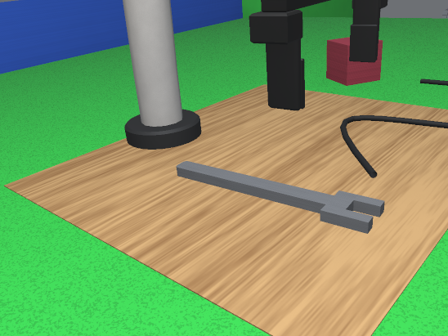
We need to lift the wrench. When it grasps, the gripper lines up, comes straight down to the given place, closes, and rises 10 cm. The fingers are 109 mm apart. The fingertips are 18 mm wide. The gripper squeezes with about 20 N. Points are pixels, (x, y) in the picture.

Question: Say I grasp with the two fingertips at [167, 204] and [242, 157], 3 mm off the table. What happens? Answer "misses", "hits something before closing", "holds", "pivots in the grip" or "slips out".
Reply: holds
